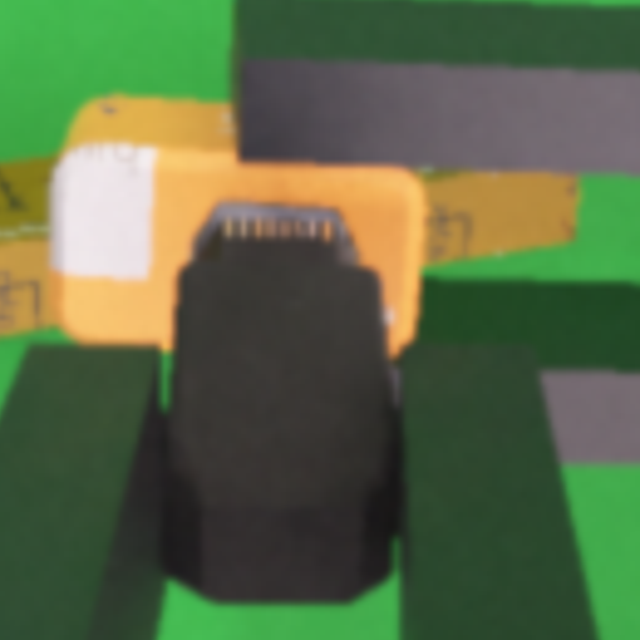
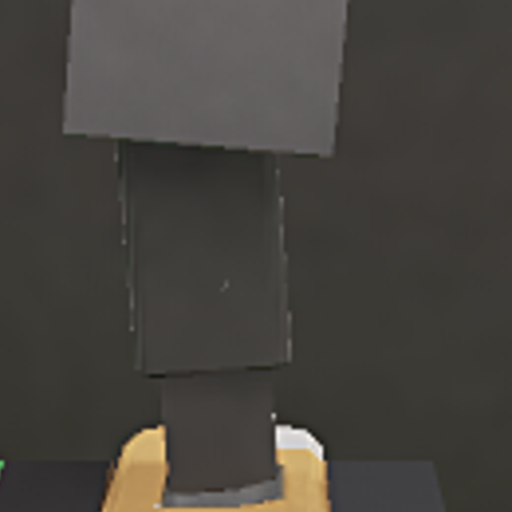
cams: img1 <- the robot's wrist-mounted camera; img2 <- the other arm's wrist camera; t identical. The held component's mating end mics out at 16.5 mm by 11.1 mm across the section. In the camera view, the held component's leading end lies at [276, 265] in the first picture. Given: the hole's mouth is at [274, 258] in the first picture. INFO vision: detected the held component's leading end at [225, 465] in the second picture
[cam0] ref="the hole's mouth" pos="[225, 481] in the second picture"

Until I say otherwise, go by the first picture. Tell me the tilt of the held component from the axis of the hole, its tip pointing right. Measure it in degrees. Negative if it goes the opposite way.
-3

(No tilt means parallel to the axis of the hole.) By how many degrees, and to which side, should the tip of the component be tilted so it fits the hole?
3° to the right

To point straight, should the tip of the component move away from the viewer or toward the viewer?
away

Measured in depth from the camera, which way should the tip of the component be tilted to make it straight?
Away from the camera
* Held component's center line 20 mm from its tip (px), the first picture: [278, 367]
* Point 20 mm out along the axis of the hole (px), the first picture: [266, 345]
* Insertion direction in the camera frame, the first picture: [0.01, -0.35, 0.94]
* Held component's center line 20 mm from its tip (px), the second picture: [210, 280]
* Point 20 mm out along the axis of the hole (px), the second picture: [223, 295]
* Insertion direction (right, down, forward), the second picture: [0.00, 0.98, 0.17]
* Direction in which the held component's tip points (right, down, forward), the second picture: [0.07, 0.97, 0.22]
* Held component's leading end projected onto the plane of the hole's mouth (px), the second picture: [225, 482]
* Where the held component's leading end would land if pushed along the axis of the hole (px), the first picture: [276, 257]
